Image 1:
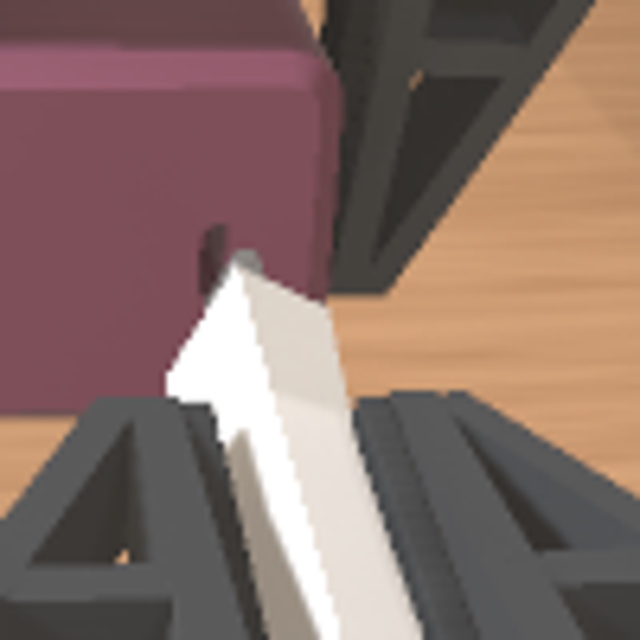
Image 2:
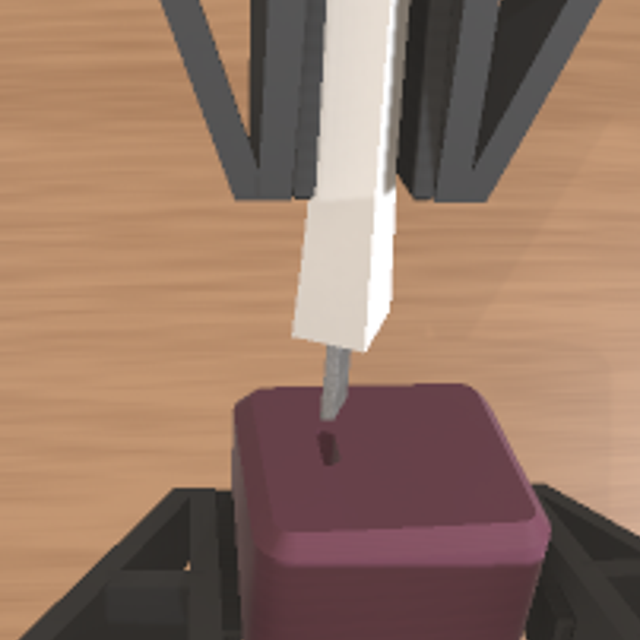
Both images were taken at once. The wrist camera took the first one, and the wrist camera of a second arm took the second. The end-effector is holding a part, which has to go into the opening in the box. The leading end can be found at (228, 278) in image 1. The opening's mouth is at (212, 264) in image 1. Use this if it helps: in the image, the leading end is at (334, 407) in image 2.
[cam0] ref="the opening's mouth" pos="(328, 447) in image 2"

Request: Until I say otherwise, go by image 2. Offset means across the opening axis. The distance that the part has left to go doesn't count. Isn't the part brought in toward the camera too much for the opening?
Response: Yes
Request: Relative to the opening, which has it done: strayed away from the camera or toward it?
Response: toward
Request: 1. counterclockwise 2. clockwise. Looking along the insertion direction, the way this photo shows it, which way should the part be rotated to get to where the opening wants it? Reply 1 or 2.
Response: 1
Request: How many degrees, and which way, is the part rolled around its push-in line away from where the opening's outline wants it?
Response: 27° clockwise.
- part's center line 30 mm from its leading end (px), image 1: (308, 570)
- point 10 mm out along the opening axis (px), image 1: (233, 342)
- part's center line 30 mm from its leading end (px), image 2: (363, 54)
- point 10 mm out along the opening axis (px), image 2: (337, 348)
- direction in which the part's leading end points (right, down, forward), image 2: [-0.01, 0.85, 0.52]
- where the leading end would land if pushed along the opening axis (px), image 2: (329, 458)
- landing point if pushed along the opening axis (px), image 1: (216, 238)
